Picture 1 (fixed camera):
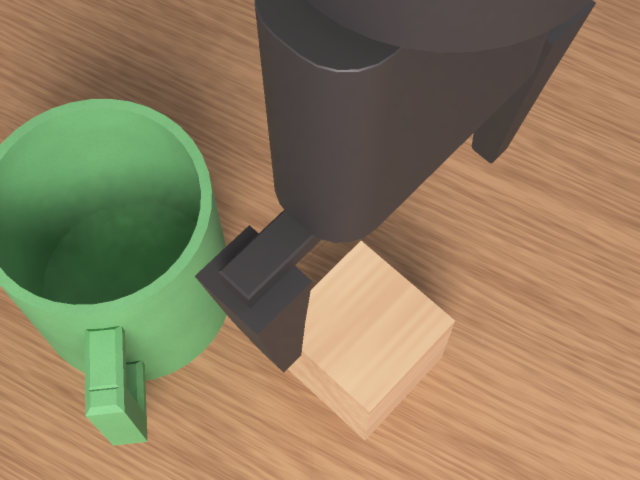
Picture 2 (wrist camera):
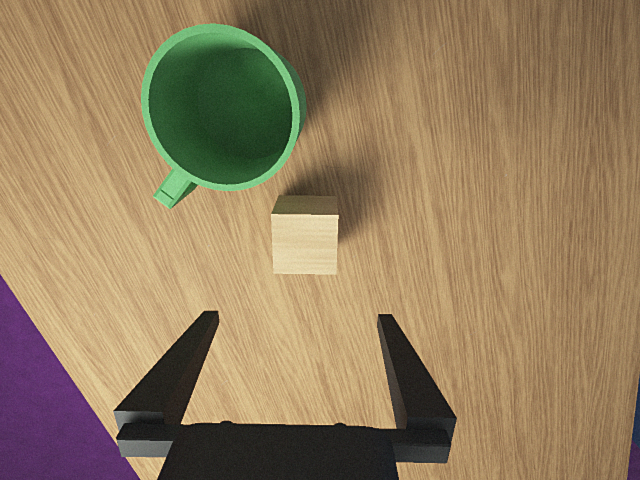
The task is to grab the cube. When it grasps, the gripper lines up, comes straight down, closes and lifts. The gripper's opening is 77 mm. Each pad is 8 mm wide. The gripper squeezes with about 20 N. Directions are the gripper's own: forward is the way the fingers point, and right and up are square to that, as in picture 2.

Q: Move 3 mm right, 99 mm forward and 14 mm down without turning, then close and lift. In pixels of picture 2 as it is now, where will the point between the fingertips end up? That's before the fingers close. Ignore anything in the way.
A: [310, 254]

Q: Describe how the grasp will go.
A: It's held firmly, and lifts cleanly.
